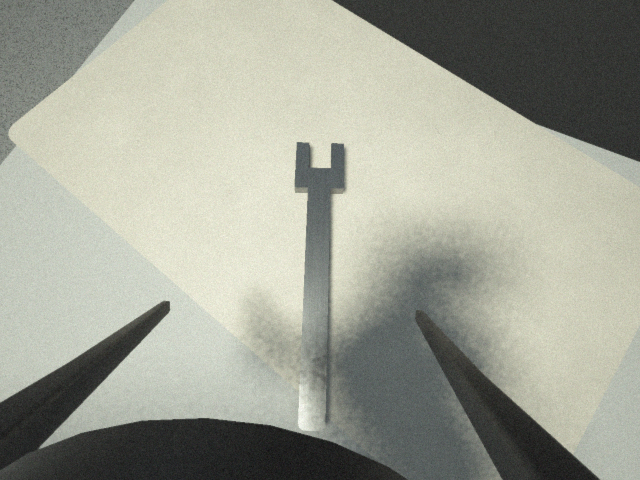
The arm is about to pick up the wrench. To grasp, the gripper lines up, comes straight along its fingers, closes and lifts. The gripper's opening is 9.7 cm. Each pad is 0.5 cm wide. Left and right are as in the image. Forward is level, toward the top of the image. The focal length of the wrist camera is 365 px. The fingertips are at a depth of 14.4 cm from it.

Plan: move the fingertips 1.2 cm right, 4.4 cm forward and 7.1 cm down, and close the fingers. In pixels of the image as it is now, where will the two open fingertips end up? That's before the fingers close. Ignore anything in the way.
(242, 248) and (399, 254)

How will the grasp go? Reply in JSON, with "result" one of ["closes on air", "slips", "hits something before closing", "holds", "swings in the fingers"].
{"result": "holds"}

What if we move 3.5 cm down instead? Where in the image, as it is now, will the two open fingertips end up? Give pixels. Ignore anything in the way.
(197, 315) and (396, 322)

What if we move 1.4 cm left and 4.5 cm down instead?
(177, 317) and (366, 324)
